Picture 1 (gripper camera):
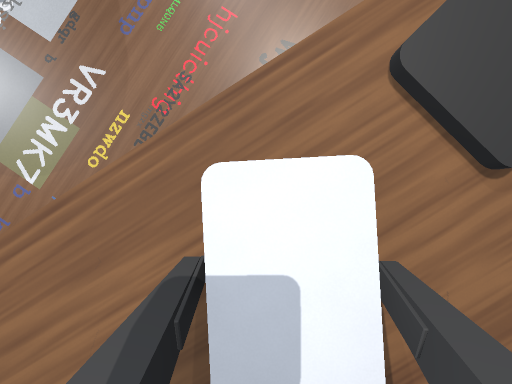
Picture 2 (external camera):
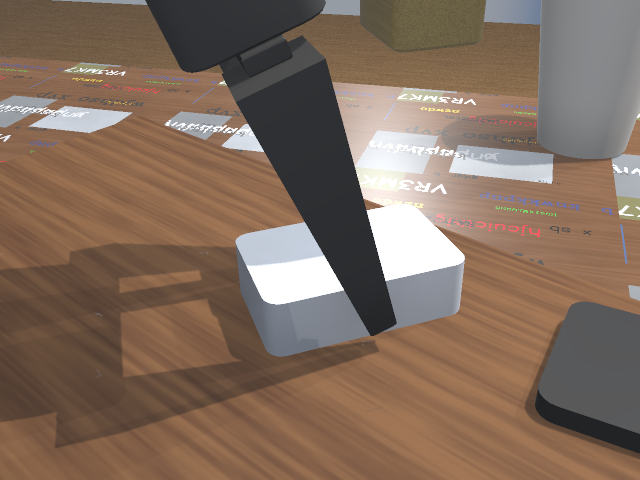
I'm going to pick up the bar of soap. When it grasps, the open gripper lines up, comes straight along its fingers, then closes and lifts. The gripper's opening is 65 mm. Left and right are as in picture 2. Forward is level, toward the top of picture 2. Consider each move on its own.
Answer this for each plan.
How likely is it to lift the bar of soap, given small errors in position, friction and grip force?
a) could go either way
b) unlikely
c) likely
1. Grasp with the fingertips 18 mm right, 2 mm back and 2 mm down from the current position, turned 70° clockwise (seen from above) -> b
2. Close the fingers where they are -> c
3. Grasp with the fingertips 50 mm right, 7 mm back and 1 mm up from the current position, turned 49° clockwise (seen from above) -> b
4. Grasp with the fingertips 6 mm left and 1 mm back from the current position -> c
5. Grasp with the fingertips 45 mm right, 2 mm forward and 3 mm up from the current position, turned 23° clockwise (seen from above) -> b
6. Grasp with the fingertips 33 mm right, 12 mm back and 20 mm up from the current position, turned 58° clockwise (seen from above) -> b
